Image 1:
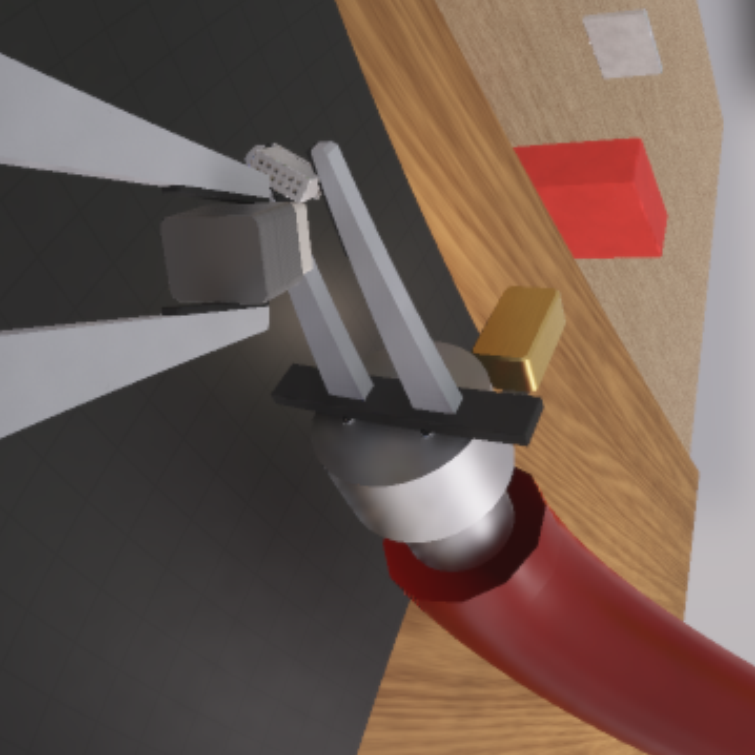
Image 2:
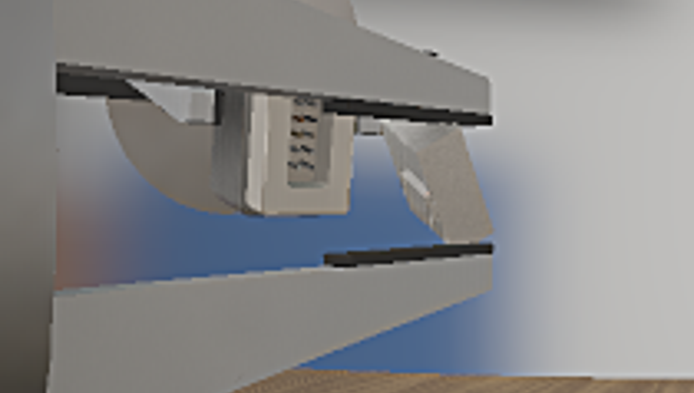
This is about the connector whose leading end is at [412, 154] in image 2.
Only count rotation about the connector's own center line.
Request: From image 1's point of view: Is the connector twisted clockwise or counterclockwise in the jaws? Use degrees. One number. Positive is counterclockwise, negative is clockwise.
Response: -31
